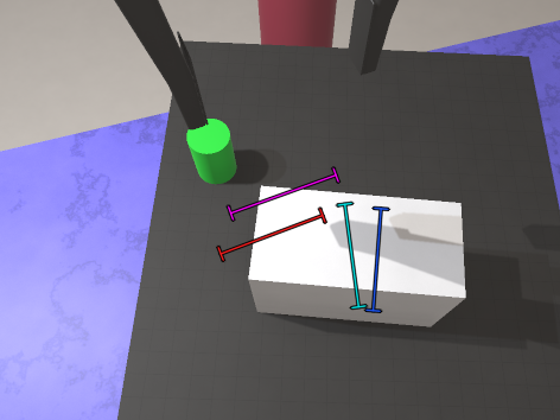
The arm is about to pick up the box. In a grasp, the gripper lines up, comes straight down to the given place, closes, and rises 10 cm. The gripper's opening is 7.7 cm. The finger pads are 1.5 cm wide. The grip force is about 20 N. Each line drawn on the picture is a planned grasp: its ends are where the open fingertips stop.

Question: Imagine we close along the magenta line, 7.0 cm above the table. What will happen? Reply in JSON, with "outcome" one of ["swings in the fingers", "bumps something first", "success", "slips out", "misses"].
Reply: {"outcome": "slips out"}
